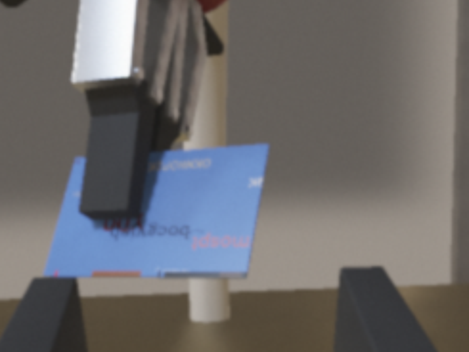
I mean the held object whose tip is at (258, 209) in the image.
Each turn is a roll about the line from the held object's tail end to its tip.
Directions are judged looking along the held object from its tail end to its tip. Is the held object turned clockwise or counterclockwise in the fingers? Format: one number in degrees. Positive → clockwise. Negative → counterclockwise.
-8

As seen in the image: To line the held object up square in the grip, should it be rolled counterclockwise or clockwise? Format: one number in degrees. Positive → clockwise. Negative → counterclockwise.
-8
